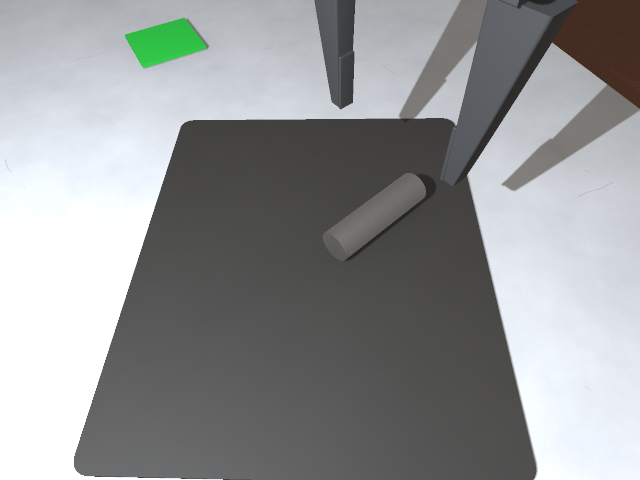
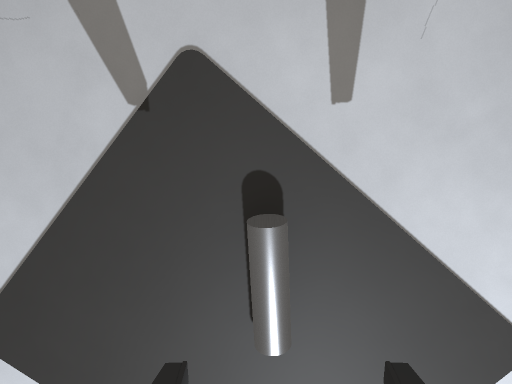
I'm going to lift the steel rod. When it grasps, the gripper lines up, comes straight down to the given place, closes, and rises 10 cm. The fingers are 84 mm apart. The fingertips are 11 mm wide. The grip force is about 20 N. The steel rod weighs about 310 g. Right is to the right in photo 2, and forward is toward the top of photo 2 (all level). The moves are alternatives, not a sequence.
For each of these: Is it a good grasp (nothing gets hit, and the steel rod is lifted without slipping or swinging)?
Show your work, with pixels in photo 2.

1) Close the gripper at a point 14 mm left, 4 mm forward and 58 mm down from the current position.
Open fingertips: (183, 292) and (329, 291)
Their height above the table: 30 mm
Way in: clear.
Between the pads: nothing. They close 6 mm short of it.
Answer: No

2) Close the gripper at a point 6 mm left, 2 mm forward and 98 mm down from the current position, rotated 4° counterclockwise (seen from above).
Open fingertips: (207, 267) and (330, 259)
Their height above the table: -9 mm
Way in: a finger hits the table at (333, 258).
Answer: No

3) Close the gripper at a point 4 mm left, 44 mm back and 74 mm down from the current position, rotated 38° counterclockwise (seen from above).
Open fingertips: (222, 376) and (324, 309)
Their height above the table: 14 mm
Way in: clear.
The fingers overlap it by 10 mm from their tips.
They meet a corner or a slope.
That's too steep for friction to hold.
Answer: No

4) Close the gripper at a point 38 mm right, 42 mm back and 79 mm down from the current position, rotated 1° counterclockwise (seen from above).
Open fingertips: (271, 337) and (399, 336)
Their height above the table: 9 mm
Way in: a finger hits the steel rod at (271, 346).
Answer: No
